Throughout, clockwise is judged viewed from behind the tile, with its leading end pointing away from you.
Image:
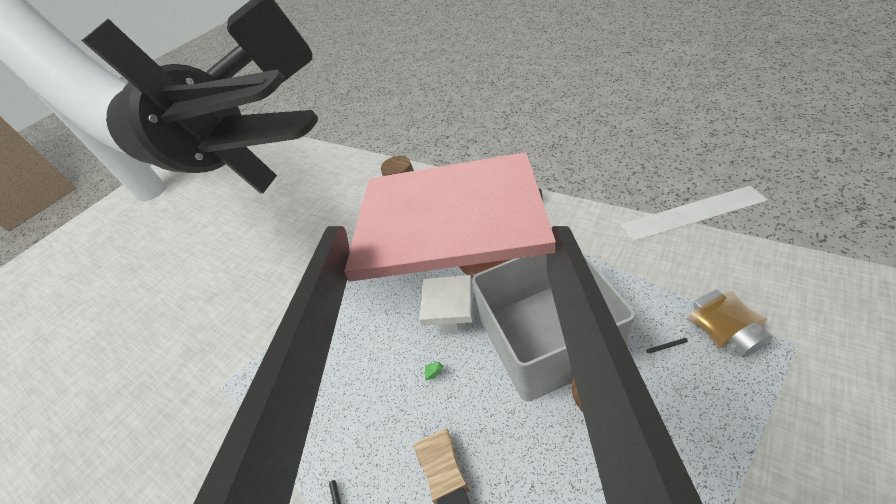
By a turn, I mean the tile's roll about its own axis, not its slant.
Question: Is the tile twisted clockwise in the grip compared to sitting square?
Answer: no
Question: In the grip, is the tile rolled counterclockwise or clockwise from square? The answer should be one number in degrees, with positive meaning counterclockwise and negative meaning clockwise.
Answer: 10
